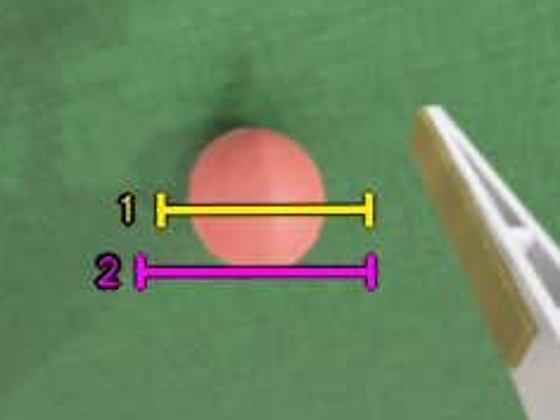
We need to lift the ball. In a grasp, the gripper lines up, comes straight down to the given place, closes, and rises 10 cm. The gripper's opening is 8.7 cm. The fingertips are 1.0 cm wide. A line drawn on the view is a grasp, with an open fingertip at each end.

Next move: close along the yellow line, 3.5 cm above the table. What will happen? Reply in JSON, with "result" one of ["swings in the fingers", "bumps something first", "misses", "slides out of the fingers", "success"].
{"result": "success"}
